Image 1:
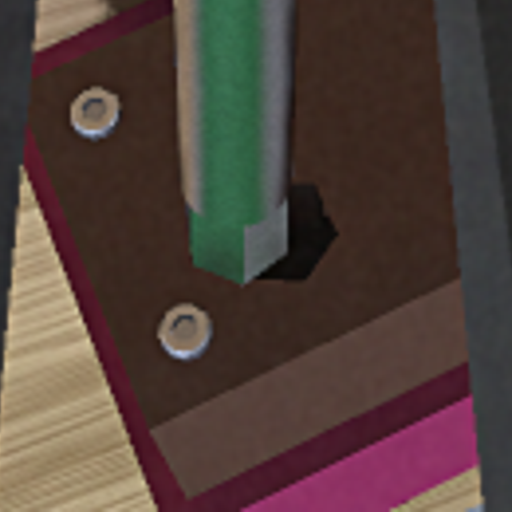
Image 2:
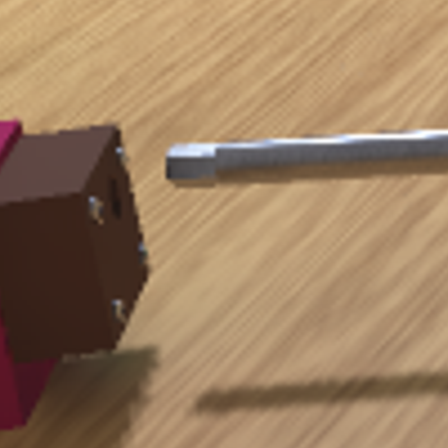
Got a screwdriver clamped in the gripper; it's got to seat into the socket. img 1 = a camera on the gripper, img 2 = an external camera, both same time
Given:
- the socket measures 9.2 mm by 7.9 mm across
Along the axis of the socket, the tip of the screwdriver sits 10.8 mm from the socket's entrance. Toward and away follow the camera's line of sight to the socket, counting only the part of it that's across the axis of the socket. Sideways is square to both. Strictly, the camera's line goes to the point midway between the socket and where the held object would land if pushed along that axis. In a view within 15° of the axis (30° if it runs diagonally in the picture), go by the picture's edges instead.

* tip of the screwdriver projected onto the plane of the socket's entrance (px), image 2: [114, 175]
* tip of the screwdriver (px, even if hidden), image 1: [236, 235]

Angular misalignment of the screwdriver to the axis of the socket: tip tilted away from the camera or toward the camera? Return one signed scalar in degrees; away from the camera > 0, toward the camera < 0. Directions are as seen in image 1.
-2

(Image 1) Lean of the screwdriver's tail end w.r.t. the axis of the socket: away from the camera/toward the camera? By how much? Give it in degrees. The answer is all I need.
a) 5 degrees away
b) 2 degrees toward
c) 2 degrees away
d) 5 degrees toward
c
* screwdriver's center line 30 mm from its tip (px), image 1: [236, 36]

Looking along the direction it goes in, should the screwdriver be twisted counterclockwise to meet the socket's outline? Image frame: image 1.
Yes.

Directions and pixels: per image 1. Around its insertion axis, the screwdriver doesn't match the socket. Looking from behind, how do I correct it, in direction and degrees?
Counter-clockwise by 15°
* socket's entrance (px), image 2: [114, 196]
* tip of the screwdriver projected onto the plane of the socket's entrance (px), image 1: [255, 284]
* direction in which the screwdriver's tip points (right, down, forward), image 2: [-0.99, 0.05, 0.14]

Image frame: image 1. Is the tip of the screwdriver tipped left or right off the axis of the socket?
left
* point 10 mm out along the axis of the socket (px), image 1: [264, 183]
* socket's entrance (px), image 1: [281, 230]
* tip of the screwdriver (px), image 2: [171, 167]

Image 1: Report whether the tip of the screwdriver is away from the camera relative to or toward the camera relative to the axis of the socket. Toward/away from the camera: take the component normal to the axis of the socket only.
toward

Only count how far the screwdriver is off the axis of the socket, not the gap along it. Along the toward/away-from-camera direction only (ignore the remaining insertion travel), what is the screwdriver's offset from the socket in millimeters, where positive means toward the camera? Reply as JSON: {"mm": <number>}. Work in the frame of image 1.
{"mm": 3.2}
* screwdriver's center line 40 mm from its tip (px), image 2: [376, 155]
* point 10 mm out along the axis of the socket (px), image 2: [167, 189]

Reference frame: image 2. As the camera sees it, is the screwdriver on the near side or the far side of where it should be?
the far side

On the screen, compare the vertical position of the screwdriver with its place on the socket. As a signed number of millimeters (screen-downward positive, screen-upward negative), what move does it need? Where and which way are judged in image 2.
+4.0 mm
